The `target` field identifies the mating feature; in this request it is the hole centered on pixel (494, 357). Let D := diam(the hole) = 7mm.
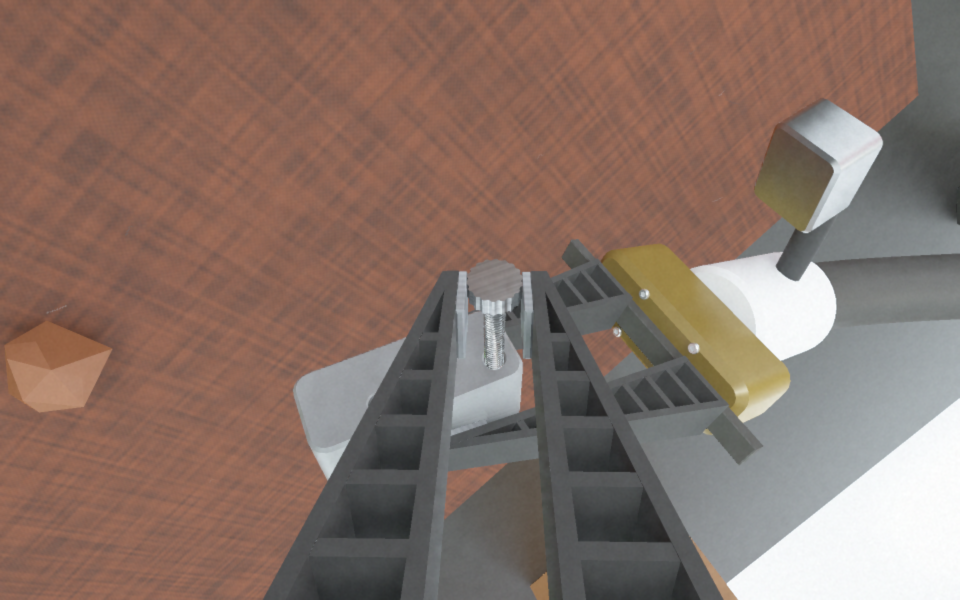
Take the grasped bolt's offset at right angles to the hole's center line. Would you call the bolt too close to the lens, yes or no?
Yes
